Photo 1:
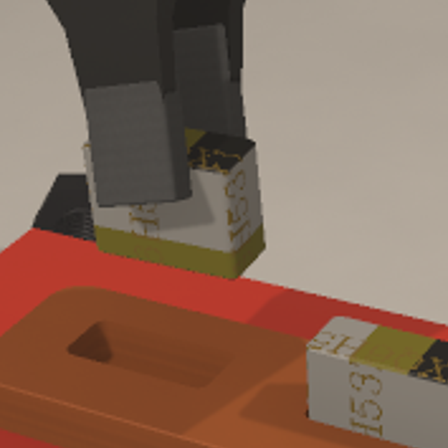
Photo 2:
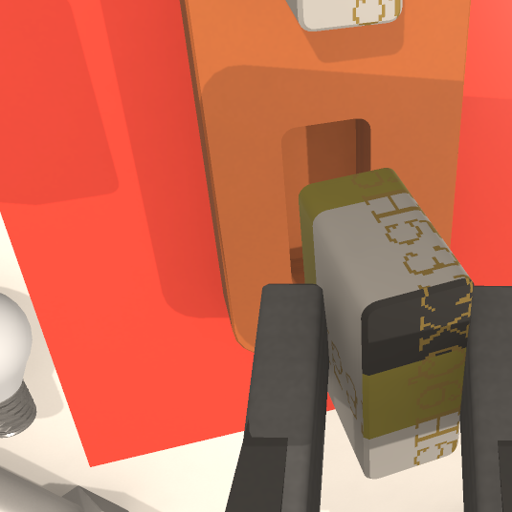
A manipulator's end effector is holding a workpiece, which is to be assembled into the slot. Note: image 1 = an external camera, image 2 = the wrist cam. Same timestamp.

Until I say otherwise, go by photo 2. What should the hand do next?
Swing the workpiece's back end 3 degrees to the left, pivoting on its leading end. Shift the workpiece 0.8 mm to the right and 7.0 mm further from the camera. Then guide it straight in.
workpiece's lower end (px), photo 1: [180, 249]
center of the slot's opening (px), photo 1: [149, 353]
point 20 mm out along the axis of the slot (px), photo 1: [142, 258]
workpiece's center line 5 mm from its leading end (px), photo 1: [177, 225]
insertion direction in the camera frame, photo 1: [0.09, 0.88, 0.46]
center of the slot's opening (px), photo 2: [329, 208]
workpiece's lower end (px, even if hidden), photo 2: [349, 267]
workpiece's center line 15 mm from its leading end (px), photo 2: [393, 347]
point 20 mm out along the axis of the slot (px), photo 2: [367, 292]
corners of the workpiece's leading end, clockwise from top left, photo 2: [300, 186], [390, 167], [389, 332], [313, 353]
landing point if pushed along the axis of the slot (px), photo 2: [308, 176]
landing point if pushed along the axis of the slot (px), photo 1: [188, 353]
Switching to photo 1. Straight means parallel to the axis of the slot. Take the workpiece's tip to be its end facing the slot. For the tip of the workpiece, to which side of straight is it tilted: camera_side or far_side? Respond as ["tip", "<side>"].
["tip", "far_side"]
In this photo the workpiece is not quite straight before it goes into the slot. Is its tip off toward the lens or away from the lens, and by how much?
Away from the lens, 3°
